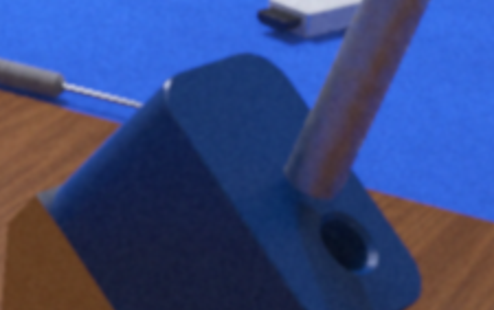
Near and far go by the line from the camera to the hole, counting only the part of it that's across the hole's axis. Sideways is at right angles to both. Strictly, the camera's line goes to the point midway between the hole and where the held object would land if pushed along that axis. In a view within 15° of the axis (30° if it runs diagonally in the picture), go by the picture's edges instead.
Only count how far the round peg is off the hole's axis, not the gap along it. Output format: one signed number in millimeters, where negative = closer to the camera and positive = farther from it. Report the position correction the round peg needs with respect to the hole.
1.5
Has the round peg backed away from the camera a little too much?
No
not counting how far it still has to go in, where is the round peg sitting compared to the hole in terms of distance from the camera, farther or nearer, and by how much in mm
nearer, 1.5 mm
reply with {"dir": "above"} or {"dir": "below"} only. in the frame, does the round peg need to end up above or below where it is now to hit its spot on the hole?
{"dir": "below"}
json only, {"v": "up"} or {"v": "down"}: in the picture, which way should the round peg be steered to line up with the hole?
{"v": "down"}
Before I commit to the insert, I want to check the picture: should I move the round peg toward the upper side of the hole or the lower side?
Move it toward the lower side in the picture.
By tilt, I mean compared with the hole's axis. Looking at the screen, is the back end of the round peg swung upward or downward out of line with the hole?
upward
